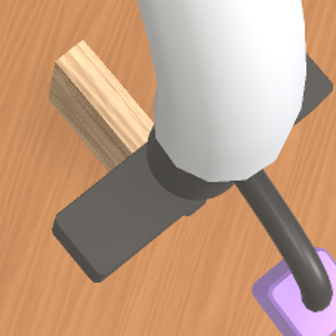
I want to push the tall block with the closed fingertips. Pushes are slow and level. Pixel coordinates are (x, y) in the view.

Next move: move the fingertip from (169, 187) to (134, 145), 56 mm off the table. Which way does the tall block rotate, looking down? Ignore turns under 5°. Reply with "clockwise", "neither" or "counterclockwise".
neither
